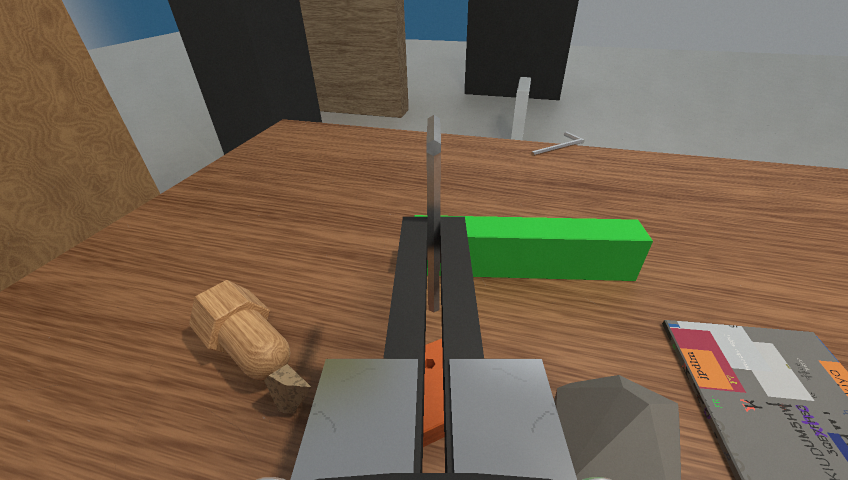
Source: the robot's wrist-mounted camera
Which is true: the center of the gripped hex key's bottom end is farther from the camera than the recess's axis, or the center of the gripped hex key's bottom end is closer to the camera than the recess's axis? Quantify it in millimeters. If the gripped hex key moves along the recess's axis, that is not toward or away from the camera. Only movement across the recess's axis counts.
farther, 0.2 mm

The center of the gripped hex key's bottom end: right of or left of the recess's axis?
right

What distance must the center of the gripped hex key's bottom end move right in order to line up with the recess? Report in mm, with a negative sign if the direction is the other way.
-2.1

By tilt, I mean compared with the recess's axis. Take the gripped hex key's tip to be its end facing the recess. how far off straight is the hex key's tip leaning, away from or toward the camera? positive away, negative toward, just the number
-3°

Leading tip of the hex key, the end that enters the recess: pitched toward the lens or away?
Toward the lens

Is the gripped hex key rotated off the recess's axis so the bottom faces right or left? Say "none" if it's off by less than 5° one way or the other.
none

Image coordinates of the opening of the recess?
(429, 363)

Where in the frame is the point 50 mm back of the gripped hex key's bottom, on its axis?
(433, 186)

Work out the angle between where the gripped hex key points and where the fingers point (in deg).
90°

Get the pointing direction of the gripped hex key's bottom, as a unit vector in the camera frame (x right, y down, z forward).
[0.00, 0.84, 0.55]

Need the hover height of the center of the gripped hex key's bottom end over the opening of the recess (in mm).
34.1 mm

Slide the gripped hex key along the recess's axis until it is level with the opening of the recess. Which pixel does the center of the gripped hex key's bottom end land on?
(434, 363)
